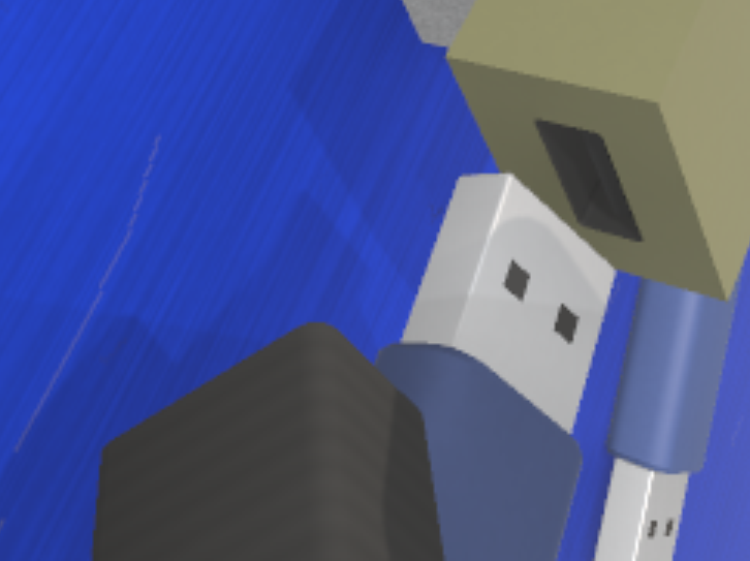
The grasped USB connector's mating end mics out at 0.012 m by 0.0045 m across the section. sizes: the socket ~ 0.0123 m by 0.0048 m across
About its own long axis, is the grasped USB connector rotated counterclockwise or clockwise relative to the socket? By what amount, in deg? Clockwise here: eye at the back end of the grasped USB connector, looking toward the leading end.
Counterclockwise, 19.9°
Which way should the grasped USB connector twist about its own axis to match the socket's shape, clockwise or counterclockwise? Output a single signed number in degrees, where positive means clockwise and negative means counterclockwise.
19.9
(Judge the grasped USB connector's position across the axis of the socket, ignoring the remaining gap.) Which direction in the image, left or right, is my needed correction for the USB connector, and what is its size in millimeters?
Right, 2 mm
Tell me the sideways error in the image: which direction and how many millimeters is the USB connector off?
Left, 2 mm
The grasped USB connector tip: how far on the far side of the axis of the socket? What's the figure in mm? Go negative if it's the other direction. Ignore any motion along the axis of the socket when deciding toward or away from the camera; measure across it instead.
2
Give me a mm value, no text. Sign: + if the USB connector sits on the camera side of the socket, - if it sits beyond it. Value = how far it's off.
-2
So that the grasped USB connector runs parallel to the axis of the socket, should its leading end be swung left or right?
Right
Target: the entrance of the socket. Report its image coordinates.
(589, 182)
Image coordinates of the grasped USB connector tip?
(539, 221)
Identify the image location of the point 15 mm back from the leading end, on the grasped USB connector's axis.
(469, 444)
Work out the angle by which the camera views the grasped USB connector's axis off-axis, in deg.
66.1°
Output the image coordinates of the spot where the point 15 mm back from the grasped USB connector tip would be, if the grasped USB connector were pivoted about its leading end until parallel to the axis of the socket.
(440, 429)
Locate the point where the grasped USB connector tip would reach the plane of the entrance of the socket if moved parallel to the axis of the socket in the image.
(557, 183)
